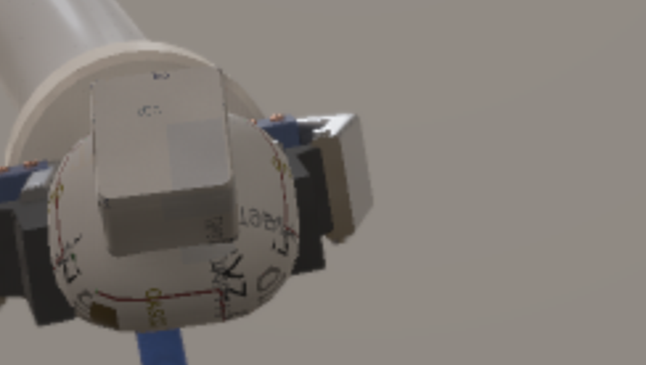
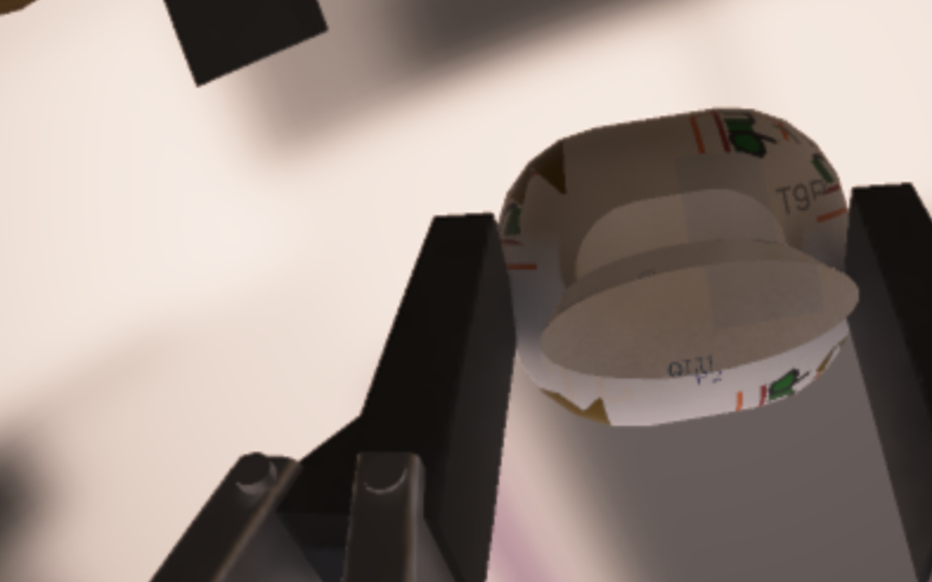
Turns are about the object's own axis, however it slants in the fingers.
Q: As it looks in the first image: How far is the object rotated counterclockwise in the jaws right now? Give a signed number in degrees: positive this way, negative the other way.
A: -5.2
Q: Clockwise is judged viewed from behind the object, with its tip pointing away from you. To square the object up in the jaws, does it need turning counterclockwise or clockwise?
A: clockwise
